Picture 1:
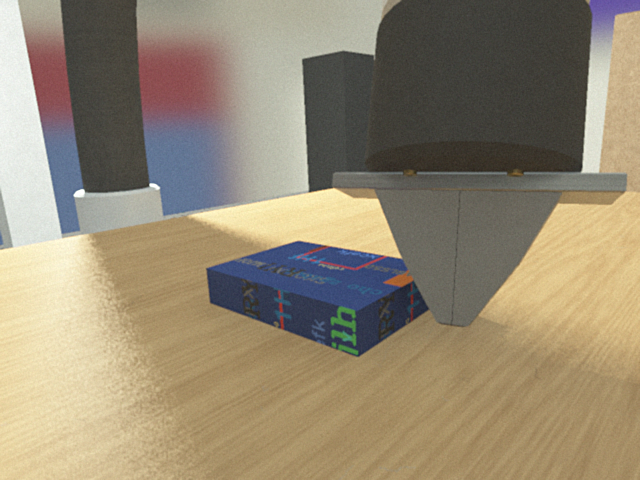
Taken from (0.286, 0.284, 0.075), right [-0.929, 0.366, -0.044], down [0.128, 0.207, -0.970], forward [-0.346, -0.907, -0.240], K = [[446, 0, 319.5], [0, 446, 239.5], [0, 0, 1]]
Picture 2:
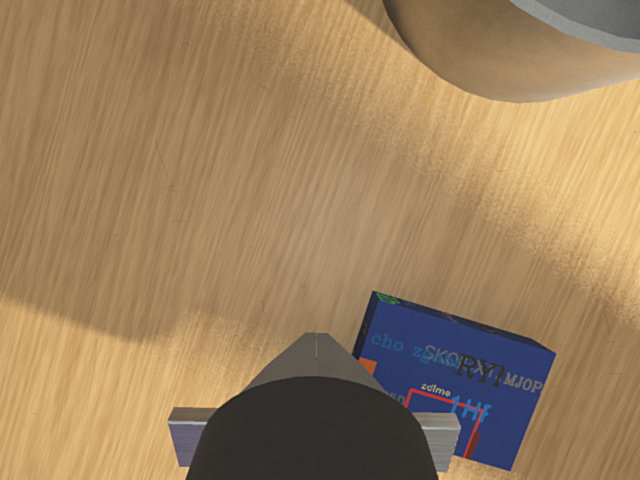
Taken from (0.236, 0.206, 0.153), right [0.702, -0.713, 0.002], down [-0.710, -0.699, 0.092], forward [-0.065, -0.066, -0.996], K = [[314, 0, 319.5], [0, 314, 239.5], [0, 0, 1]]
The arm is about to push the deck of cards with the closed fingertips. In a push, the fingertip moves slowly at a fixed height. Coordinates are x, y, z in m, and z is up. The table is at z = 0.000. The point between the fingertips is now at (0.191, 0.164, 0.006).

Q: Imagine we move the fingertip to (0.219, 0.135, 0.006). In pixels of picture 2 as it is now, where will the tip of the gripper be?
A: (400, 338)

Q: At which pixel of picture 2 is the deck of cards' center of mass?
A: (439, 378)

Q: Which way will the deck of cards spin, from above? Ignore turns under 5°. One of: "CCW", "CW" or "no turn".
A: CW
